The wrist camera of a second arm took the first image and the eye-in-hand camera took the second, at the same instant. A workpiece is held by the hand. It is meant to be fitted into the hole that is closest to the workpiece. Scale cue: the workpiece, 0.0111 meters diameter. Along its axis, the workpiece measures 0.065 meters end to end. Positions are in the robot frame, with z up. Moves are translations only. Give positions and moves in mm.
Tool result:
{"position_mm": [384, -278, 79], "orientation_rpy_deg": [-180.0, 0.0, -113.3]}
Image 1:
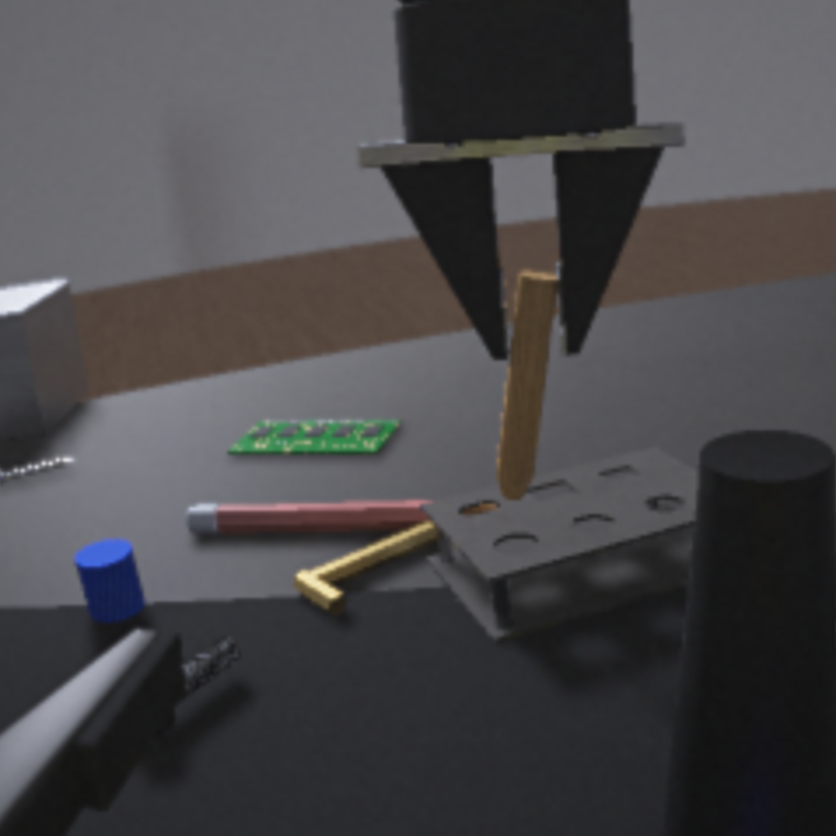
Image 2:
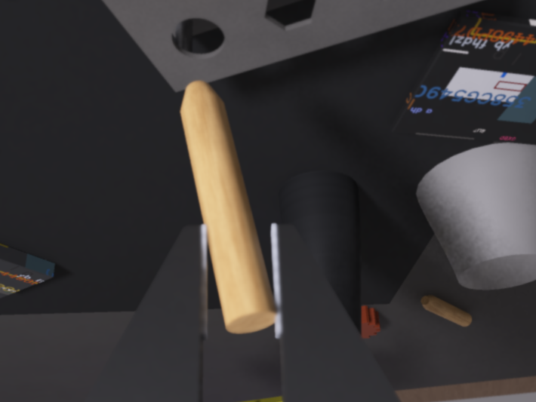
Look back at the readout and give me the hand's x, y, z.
[384, -278, 79]
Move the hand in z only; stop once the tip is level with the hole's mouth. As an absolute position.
[384, -278, 63]
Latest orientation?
[-180.0, 0.0, -113.3]
